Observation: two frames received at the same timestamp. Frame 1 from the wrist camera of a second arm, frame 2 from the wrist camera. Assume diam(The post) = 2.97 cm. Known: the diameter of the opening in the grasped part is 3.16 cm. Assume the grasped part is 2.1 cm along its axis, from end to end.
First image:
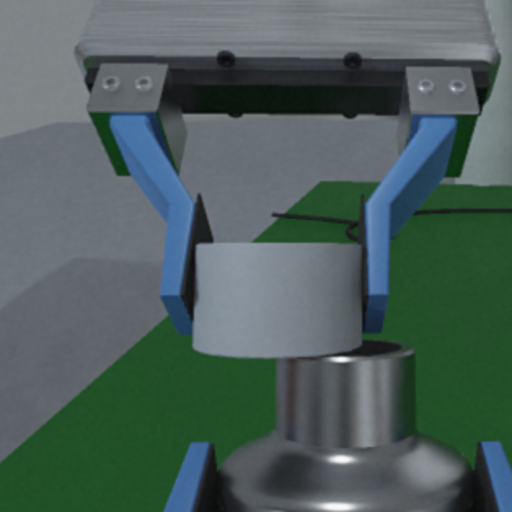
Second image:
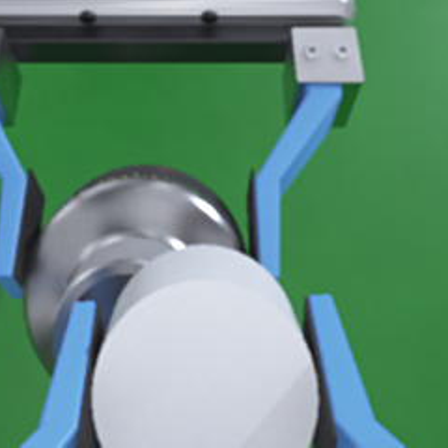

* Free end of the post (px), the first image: [345, 346]
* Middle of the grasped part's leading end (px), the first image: [278, 344]
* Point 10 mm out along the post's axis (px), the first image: [345, 299]
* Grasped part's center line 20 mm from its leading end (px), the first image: [280, 251]
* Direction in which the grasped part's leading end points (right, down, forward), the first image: [0.00, 0.99, -0.14]
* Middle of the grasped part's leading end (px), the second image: [203, 341]
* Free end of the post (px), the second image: [127, 339]
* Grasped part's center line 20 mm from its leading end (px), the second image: [204, 392]
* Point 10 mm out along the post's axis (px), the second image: [121, 362]
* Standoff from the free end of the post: 0 mm
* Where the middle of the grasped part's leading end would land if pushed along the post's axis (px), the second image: [203, 340]
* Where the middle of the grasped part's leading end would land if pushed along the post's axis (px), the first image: [278, 347]
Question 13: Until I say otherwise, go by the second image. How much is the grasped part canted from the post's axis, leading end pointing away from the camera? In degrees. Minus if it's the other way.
0.0
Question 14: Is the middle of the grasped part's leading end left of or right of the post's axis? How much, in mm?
Right, 14 mm
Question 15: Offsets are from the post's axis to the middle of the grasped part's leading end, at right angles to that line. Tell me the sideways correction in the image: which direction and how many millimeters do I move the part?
Left, 14 mm
